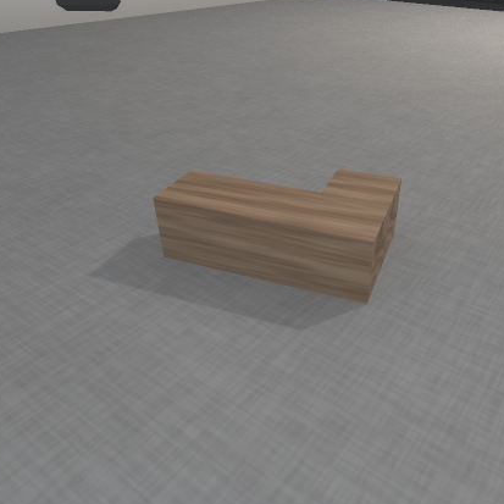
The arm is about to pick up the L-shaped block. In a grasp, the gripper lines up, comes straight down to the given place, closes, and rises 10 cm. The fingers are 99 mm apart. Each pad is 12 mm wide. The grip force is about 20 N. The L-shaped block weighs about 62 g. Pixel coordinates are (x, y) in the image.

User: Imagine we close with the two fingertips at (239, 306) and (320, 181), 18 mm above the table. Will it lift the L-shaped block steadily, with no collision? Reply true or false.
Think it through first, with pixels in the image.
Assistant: Way in: clear.
The fingers overlap it by 11 mm from their tips.
Width at the pads: 29 mm
Once gripped, the pads press on it head-on.
Weight: about 62 g
Center of mass: (293, 227), 6 mm horizontally from the middle of where it's gripped
The pads can hold that.
Answer: true
